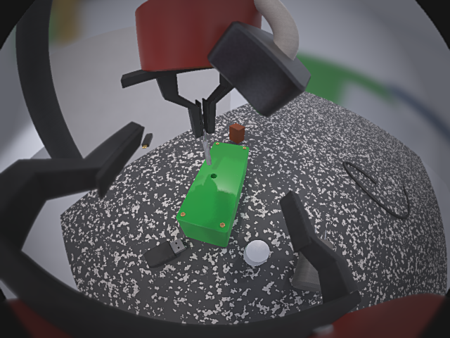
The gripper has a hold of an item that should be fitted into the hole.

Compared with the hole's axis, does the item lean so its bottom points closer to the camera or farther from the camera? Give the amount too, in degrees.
closer, 14 deg
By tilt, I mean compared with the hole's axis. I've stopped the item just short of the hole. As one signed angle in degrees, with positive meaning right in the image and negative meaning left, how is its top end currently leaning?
-6°
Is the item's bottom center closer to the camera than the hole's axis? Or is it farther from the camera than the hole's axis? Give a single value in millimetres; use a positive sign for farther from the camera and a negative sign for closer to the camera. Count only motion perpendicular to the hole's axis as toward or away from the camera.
6.3
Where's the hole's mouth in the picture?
[213, 175]
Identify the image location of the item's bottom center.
[209, 164]
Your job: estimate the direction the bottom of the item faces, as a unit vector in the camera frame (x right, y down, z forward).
[0.13, 0.85, 0.51]
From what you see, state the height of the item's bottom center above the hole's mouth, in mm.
9.9 mm
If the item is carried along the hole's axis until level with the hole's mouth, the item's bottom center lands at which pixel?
[210, 171]
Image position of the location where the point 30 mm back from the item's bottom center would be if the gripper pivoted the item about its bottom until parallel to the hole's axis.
[207, 138]
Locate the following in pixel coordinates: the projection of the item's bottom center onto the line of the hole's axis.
[213, 168]
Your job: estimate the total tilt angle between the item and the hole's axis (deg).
16 deg
